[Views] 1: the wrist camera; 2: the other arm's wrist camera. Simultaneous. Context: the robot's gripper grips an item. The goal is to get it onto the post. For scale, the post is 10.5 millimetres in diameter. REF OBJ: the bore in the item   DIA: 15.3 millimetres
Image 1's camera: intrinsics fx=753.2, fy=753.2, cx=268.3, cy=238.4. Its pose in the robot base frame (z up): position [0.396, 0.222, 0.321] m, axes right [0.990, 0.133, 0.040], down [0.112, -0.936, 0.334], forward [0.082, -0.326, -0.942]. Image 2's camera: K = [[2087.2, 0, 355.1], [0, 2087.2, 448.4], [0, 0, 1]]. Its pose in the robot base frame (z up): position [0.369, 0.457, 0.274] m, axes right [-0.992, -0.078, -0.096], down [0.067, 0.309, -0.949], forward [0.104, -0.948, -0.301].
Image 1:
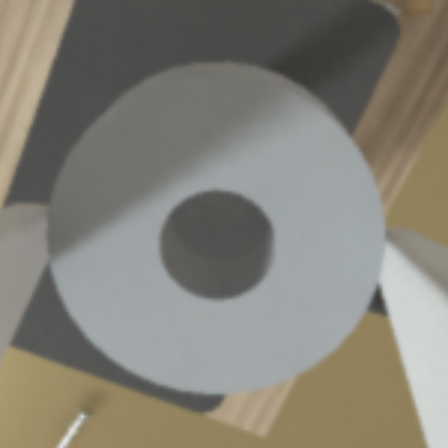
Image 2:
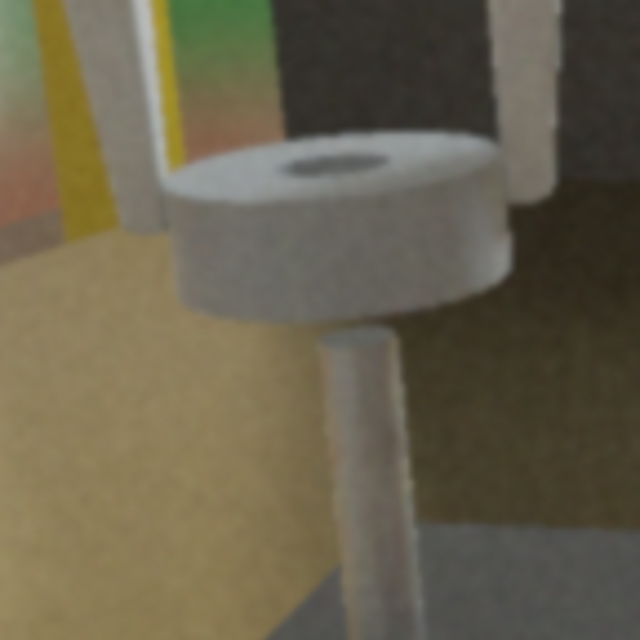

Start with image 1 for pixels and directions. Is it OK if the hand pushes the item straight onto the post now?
Yes. It's lined up and straight, so push it straight on.
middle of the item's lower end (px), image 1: [220, 211]
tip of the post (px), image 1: [214, 196]
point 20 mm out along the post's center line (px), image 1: [210, 237]
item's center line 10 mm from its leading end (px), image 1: [218, 233]
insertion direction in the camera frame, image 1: [-0.04, -0.33, 0.94]
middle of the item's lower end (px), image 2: [343, 279]
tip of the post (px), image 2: [357, 337]
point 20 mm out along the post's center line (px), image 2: [342, 190]
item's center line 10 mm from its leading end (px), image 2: [336, 205]
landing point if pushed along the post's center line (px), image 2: [349, 338]
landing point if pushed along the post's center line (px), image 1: [221, 196]
